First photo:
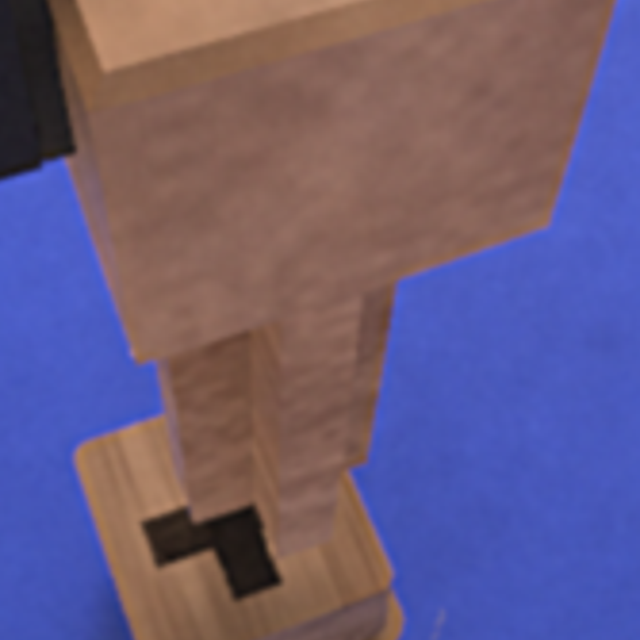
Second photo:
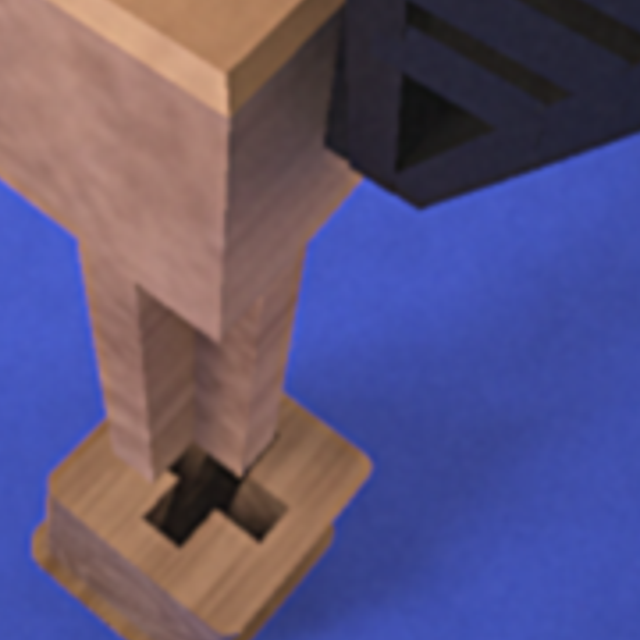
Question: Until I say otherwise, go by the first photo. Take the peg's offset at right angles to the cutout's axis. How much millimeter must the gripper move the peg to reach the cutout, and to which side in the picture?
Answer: 5.3 mm to the left
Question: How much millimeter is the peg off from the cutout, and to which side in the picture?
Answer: 5.3 mm to the right
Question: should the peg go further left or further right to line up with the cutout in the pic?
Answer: further left
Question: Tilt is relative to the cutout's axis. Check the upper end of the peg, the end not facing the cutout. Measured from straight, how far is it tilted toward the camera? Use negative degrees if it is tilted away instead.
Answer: -4°
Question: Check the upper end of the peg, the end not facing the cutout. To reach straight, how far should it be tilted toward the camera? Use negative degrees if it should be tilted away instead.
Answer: 4°
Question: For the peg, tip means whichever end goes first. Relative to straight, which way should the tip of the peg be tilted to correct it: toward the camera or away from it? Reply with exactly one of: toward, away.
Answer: away
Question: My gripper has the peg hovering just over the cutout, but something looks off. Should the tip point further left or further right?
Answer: Further right.
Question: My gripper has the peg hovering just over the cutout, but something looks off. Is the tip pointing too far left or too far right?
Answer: Too far left.
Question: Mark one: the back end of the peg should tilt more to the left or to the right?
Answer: left
